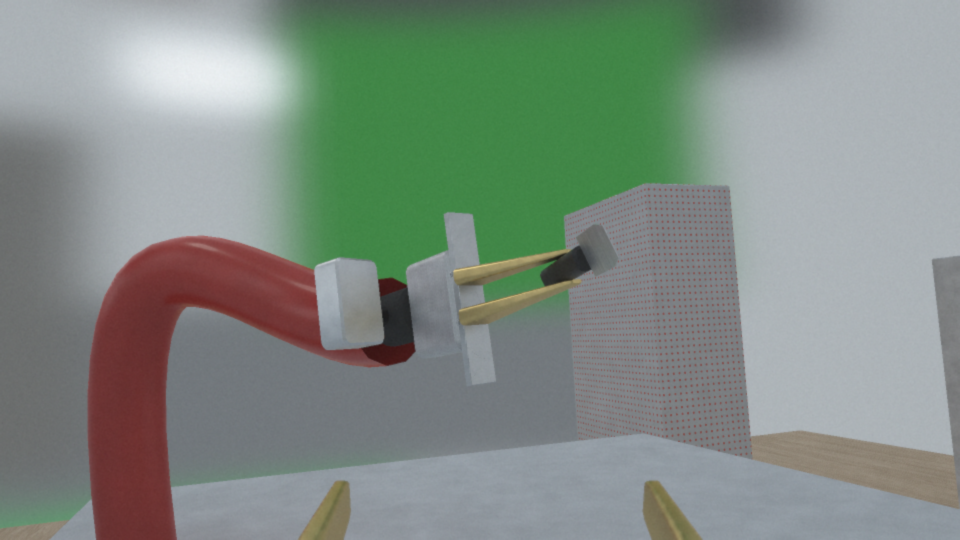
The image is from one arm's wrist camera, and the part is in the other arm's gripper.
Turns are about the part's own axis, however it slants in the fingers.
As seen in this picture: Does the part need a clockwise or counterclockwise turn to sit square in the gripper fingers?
Clockwise

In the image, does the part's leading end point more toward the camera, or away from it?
Toward
